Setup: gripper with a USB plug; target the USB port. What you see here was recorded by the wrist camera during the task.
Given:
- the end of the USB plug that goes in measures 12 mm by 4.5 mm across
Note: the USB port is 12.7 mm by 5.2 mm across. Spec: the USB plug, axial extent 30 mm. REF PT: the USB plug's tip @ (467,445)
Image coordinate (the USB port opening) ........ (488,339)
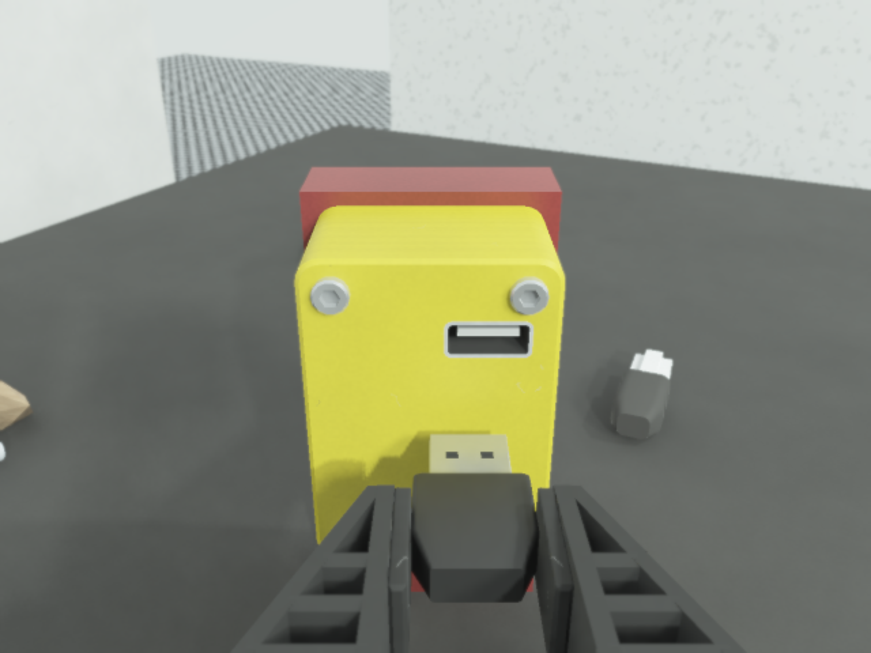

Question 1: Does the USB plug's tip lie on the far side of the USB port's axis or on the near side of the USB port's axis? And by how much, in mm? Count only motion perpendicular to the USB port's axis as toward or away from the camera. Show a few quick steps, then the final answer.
Tip at (467,445), USB port at (488,339)
Gap along the axis ≈ 6.0 mm
Pushed straight in, it lands at (466,424)
Its miss has a component of 82.0 px to the far side
Scale that way ≈ 5.38 px/mm
Offset = 82.0 / 5.38 = 15.2 mm
Answer: Far side, 15.2 mm
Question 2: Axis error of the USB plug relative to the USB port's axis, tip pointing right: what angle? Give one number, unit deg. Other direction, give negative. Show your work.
Tip at (467,445)
20 mm back along its center line: (473,531)
If it were straight, that would be at (473,531)
The difference has a component of 0.0 px left
At about 7.4 px/mm, that's 0.0 / 7.4 = 0.0 mm
Its back end leans asin(0.0 / 20) = 0° that way
Answer: 0
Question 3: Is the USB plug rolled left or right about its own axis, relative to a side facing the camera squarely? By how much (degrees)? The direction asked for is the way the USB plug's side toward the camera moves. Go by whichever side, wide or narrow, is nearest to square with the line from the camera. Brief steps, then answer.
Across its tip, its midline runs from (429,445) to (505,445)
Square to the camera, that would run from (429,447) to (505,443)
So it's rolled about 4° right
Answer: Right, 4 deg
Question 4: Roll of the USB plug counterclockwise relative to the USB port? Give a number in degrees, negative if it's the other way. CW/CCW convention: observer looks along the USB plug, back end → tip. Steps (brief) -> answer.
Across its tip, its midline runs from (429,445) to (505,445)
Matched to the USB port, that would run from (429,445) to (505,445)
So it's rolled about 0°
Answer: 0
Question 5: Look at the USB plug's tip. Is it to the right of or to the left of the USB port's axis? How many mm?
Left, 4.7 mm
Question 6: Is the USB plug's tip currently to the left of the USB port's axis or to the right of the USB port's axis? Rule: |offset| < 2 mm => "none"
Left
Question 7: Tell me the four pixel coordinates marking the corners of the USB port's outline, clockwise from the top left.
(447,325), (530,325), (528,354), (447,354)
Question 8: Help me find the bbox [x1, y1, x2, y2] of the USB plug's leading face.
[429, 433, 506, 457]
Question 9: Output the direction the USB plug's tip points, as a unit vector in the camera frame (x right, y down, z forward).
[0.00, -0.45, 0.89]
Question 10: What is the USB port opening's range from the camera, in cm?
12.4 cm
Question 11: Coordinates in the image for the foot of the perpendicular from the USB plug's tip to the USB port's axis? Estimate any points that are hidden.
(490,358)
